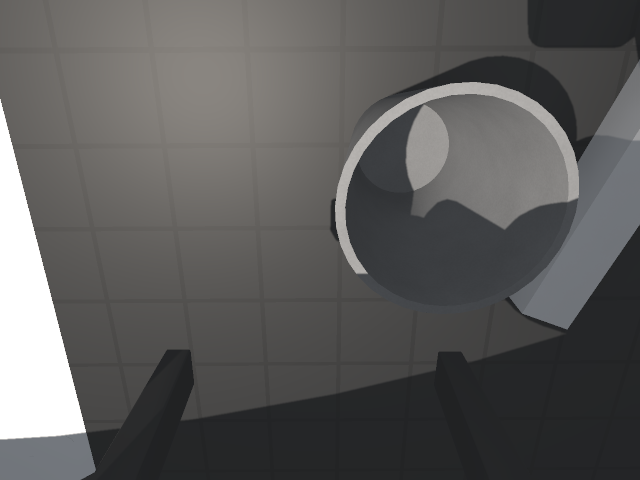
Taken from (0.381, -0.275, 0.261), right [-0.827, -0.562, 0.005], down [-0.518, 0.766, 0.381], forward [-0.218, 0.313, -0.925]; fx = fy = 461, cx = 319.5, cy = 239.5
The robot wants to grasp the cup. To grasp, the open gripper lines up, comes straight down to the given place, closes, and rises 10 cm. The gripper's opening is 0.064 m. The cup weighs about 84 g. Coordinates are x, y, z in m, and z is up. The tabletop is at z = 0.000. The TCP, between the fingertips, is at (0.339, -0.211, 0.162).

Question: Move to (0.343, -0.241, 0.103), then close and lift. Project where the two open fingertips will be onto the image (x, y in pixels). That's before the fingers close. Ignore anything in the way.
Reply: (262, 199) and (441, 201)

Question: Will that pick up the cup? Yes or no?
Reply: Yes

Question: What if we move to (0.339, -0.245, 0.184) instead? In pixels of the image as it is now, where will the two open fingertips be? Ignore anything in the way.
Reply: (246, 320) and (574, 323)

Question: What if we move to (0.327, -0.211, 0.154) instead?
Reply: (234, 367) and (459, 369)
